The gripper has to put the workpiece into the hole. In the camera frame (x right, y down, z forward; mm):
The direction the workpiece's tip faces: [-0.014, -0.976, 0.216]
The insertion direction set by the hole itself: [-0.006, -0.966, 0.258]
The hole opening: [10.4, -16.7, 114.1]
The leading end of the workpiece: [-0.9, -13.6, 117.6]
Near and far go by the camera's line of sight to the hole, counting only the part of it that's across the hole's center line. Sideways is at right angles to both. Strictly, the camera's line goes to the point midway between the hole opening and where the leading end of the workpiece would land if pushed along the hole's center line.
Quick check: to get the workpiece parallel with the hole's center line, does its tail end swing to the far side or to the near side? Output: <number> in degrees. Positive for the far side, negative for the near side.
-2
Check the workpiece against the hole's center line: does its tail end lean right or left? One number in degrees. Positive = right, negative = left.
0
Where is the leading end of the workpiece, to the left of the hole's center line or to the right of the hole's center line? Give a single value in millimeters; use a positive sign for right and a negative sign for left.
-11.5
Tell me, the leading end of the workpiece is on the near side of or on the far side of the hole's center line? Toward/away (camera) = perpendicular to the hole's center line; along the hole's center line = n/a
far side
